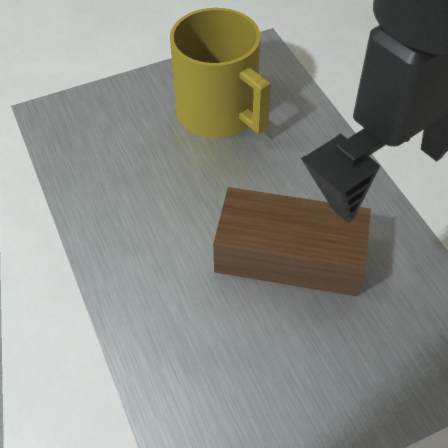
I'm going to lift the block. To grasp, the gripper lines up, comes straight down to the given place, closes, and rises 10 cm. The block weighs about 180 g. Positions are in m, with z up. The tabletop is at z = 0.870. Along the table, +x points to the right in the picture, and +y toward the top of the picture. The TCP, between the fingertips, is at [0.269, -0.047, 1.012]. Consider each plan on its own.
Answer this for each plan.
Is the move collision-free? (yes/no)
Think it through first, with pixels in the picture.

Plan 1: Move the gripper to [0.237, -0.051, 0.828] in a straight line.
Path of the gripper's tip: [388, 183] to [310, 323]
Height above the table: 0.142 m to -0.042 m
After 0.103 m, a finger hits the block at [368, 237].
Answer: no

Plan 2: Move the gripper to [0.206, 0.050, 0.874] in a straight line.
Path of the gripper's tip: [388, 183] to [272, 198]
Height above the table: 0.142 m to 0.004 m
After 0.132 m, a finger hits the block at [255, 212].
Answer: no

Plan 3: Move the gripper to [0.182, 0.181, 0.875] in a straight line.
Path of the gripper's tip: [388, 183] to [243, 96]
Height above the table: 0.142 m to 0.005 m
After 0.229 m, the body of the gripper hits the mug at [245, 58].
Answer: no
